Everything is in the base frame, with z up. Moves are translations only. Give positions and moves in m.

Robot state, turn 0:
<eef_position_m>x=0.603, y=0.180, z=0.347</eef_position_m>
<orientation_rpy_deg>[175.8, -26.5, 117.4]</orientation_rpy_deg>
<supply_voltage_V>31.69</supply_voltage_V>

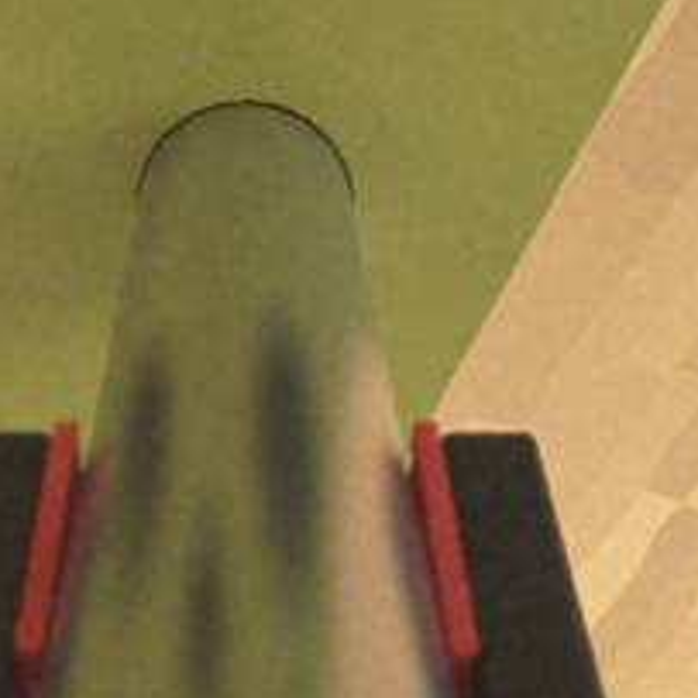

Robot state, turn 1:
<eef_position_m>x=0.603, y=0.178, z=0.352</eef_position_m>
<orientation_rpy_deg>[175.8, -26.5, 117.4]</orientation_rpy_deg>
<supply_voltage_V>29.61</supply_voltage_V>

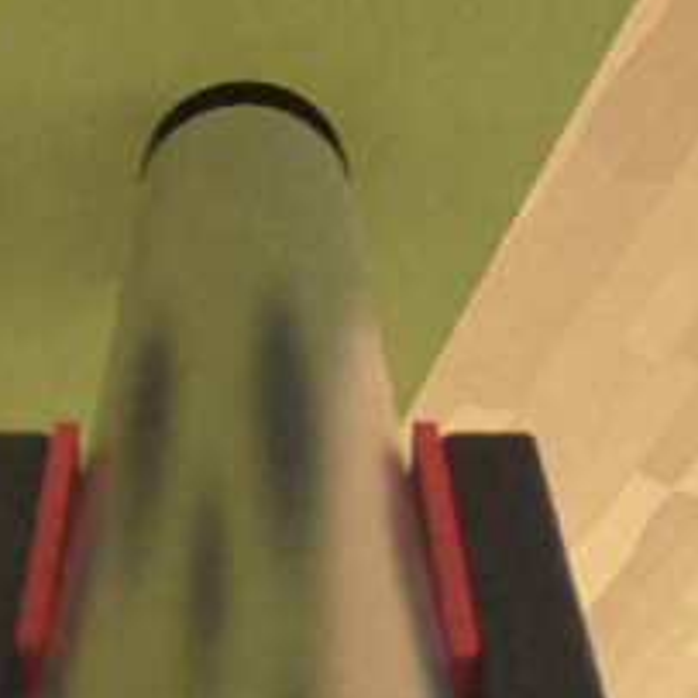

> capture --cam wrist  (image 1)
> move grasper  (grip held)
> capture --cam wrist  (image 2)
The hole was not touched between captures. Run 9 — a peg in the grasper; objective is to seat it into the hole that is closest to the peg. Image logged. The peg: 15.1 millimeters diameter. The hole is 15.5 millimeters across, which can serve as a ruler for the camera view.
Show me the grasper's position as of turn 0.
x=0.603, y=0.180, z=0.347
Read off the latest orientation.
[175.8, -26.5, 117.4]
